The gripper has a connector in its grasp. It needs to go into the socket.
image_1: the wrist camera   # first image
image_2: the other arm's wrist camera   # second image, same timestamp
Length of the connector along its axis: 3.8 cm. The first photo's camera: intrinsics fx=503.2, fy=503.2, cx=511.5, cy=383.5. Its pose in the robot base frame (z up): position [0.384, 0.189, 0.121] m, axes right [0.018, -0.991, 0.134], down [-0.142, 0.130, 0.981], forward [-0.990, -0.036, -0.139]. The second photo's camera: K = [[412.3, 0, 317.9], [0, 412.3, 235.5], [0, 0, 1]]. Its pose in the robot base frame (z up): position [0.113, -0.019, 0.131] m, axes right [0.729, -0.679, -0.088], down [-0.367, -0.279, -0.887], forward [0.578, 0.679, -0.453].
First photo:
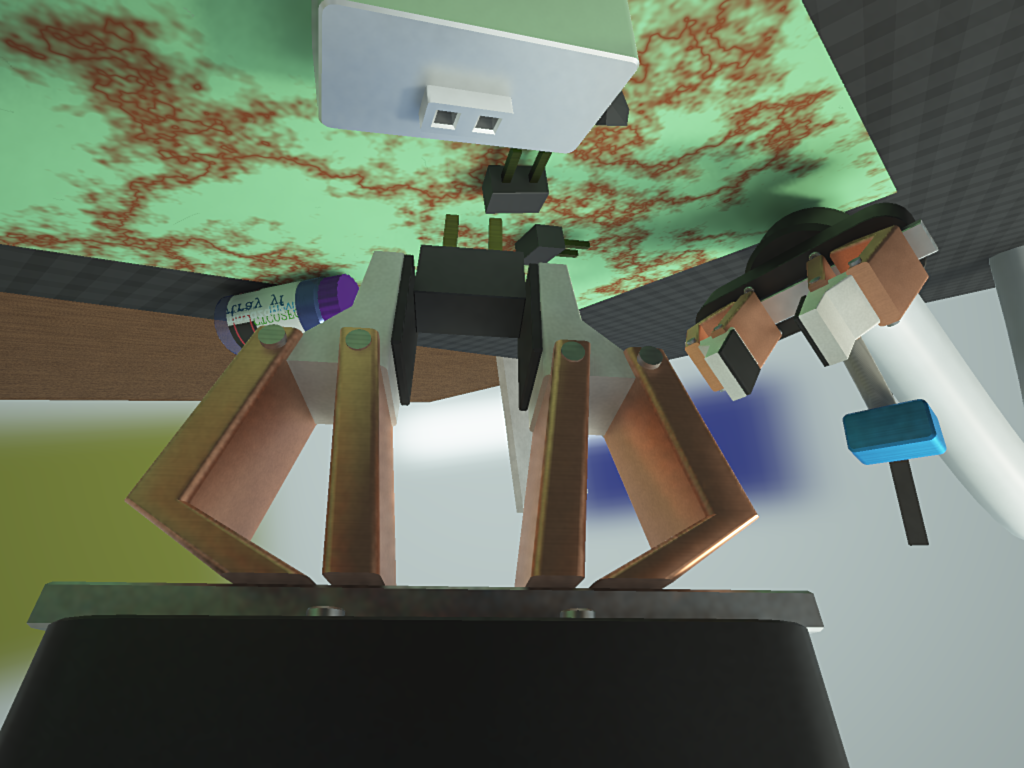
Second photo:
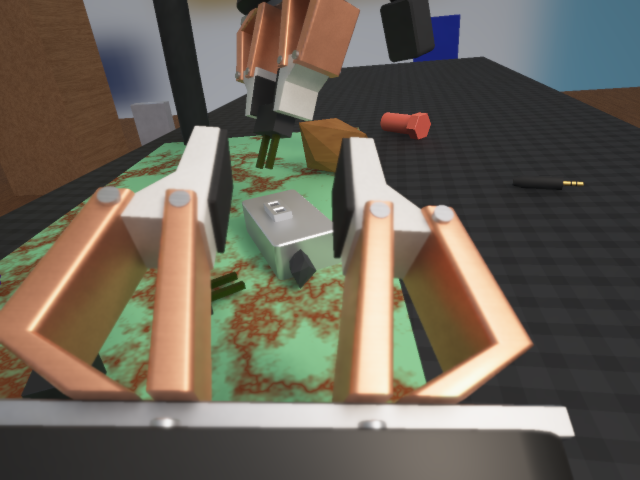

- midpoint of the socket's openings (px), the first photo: [466, 122]
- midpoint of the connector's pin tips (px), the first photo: [473, 221]
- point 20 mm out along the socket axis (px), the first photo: [475, 189]
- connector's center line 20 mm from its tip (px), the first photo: [471, 266]
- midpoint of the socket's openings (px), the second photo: [277, 206]
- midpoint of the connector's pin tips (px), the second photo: [263, 168]
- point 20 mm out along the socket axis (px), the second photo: [272, 177]
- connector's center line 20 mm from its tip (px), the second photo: [271, 136]
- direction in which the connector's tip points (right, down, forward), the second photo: [-0.23, 0.97, 0.02]
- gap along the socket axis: 27.0 mm
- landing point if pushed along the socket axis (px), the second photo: [270, 208]
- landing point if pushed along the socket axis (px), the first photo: [462, 133]
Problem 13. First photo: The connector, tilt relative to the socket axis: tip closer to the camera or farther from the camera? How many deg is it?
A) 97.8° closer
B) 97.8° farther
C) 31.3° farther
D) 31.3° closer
C
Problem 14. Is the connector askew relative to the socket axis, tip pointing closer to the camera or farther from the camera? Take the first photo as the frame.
farther
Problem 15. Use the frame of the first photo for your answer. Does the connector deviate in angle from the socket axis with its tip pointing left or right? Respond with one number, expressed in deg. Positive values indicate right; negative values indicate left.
5.7
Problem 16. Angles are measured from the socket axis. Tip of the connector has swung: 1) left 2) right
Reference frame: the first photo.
2
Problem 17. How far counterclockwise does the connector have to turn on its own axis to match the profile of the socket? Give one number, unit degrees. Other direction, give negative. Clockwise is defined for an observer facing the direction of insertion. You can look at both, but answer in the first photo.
-12.6
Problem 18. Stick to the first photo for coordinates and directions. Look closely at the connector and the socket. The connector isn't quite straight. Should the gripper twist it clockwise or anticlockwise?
clockwise
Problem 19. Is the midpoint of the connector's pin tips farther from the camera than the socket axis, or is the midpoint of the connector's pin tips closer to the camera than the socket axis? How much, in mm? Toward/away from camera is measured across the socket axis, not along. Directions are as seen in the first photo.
4.6 mm farther
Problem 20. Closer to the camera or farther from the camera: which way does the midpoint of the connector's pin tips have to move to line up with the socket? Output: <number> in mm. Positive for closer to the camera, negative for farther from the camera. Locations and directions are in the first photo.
4.6
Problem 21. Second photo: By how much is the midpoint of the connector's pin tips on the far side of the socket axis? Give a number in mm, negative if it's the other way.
-1.2
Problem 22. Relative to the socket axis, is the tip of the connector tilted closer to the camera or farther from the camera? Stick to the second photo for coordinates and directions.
closer
